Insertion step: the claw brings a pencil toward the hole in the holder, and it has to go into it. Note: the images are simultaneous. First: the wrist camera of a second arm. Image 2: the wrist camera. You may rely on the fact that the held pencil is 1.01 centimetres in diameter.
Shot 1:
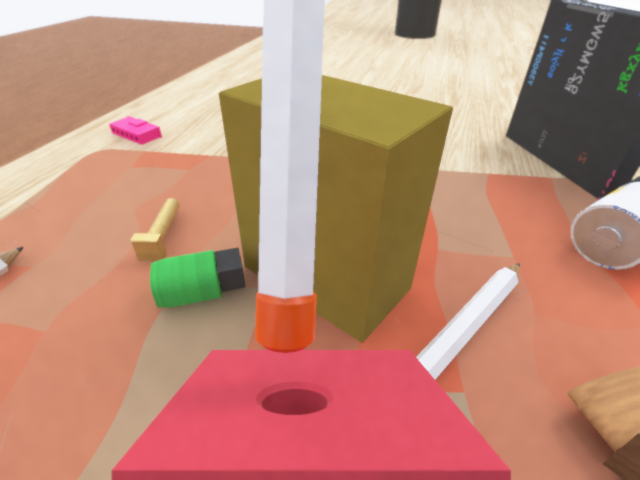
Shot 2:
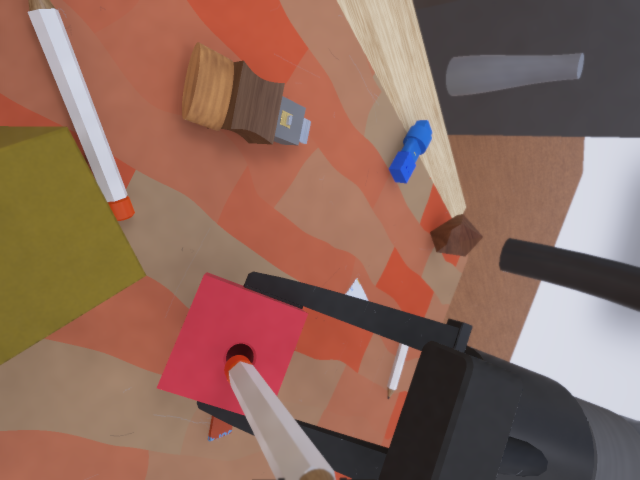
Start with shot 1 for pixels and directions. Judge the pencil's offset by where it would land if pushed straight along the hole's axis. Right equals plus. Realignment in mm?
2 mm
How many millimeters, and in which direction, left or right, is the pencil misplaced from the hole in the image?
2 mm, left
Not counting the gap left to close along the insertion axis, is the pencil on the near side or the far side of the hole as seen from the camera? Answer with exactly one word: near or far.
far
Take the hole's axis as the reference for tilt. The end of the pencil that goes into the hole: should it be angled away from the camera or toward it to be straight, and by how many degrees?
Toward the camera, 8°
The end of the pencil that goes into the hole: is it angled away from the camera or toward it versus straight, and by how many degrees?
Away from the camera, 8°
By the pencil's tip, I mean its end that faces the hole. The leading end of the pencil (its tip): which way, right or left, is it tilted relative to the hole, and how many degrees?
Left, 2°
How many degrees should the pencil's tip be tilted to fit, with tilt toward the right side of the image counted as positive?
2°
